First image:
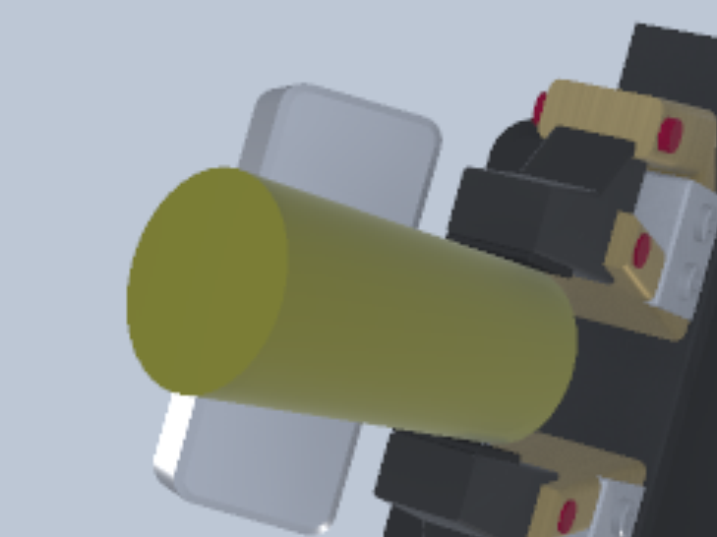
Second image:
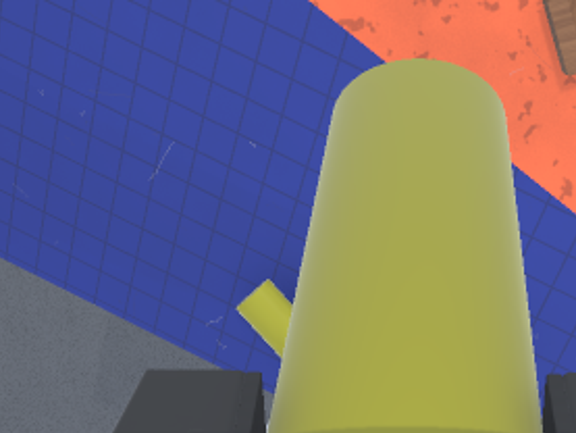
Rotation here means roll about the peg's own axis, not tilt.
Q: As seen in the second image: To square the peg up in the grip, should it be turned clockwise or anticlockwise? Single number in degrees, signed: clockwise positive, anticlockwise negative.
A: 0
